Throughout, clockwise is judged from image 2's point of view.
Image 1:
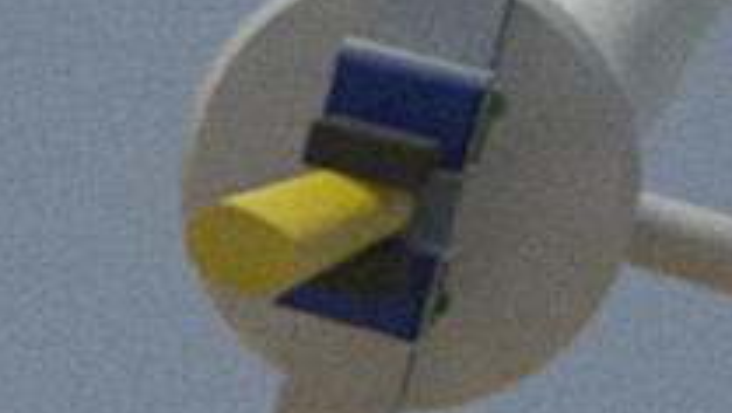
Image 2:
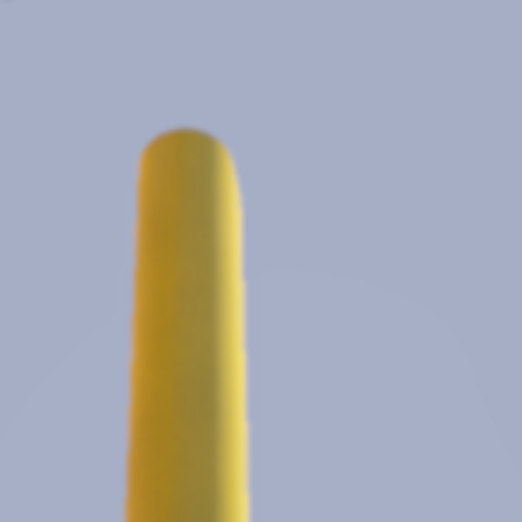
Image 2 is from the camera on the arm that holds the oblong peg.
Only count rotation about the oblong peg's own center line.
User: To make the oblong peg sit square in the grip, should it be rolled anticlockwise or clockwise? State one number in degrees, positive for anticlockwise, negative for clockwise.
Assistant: -12.3

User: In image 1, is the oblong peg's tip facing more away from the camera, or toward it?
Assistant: toward
